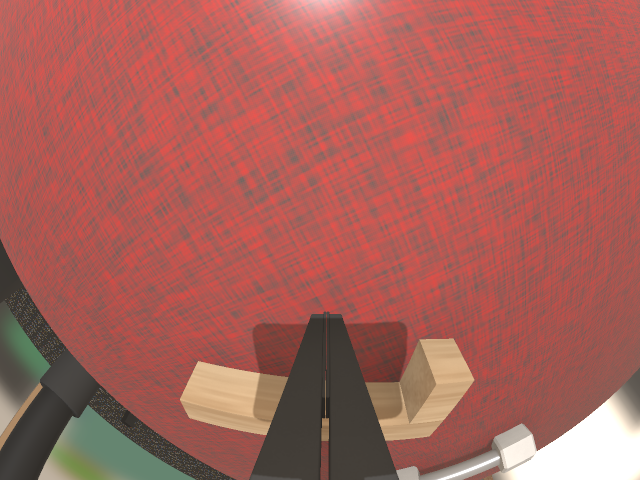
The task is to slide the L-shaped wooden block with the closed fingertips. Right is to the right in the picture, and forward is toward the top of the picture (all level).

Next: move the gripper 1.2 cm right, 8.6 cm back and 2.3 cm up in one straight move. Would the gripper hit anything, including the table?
Yes

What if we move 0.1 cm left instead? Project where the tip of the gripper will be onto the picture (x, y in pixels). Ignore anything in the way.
(324, 324)
